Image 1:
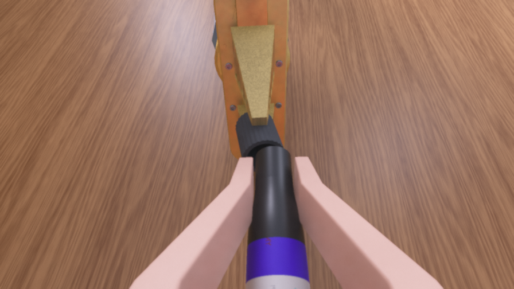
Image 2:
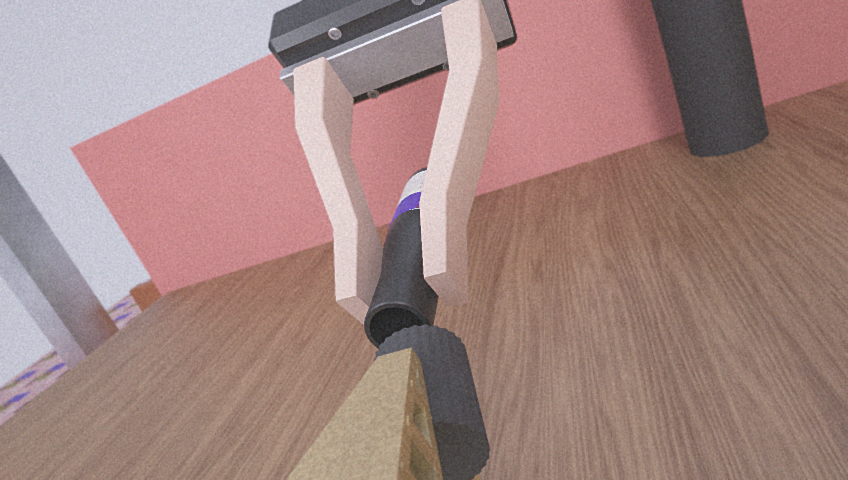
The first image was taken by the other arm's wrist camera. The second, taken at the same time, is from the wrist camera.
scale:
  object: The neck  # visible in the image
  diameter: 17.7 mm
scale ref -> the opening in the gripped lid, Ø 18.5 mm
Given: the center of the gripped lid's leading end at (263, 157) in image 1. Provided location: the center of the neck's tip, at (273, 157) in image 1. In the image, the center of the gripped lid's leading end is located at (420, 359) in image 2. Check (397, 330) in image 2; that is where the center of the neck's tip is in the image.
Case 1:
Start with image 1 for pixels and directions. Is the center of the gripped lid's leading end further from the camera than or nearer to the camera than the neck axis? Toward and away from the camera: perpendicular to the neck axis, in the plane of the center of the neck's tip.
Further
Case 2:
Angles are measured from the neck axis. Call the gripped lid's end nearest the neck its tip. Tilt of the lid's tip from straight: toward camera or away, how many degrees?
Toward, 8°
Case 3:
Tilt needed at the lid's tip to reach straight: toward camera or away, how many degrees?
Away, 8°
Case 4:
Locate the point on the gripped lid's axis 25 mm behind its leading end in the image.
(255, 129)
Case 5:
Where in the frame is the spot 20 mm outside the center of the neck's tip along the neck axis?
(272, 128)
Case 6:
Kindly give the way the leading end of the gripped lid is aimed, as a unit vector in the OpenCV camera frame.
[0.18, 0.63, -0.75]
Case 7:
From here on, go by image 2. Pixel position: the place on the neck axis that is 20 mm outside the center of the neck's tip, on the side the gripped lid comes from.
(381, 386)
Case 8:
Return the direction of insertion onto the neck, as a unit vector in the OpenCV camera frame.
[0.13, -0.49, 0.86]
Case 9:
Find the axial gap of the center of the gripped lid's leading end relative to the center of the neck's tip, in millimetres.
5 mm
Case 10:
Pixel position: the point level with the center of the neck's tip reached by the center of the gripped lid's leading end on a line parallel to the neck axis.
(423, 345)
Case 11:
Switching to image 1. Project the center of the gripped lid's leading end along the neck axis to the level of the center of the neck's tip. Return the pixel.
(263, 165)
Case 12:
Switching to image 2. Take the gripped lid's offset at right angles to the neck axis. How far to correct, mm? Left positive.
7 mm
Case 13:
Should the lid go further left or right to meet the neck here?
left
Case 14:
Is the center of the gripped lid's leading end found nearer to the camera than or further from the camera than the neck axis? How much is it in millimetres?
Further, 3 mm
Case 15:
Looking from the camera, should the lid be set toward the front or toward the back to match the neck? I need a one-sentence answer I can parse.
It should be set toward the front.
